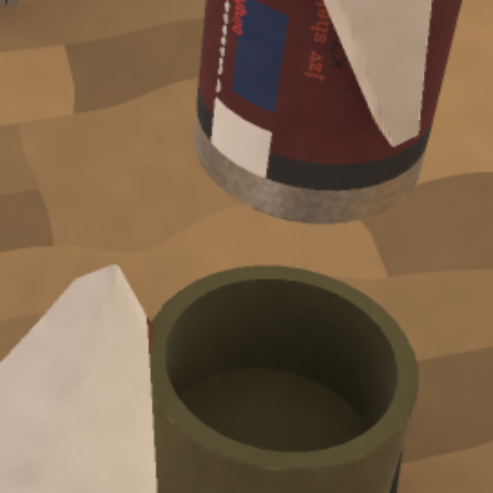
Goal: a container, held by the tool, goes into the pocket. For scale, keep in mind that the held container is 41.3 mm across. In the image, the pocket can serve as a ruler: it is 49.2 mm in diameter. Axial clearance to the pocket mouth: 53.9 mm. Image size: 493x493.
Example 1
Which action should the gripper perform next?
It's lined up and straight, so push it straight in.
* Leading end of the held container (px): (306, 156)
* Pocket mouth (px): (282, 361)
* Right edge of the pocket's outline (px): (397, 381)
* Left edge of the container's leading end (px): (205, 138)
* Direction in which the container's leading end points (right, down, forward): [-0.12, 0.67, 0.74]
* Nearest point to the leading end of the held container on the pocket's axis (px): (318, 159)
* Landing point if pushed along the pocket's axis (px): (272, 358)
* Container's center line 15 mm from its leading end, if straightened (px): (318, 88)
